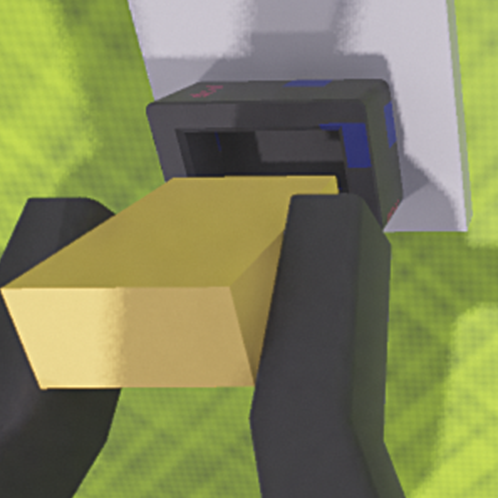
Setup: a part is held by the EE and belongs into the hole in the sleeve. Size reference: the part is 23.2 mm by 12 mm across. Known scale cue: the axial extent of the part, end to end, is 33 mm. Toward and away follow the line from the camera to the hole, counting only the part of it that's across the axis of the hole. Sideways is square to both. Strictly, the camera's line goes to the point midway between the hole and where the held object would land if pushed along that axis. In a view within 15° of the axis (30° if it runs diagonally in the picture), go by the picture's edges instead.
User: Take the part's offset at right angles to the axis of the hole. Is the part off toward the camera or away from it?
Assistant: toward
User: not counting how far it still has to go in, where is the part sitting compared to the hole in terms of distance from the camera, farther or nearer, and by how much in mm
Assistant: nearer, 0.6 mm
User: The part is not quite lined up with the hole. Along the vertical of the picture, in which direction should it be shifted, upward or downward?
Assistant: Upward
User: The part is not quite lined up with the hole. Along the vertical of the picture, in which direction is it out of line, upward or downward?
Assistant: Downward
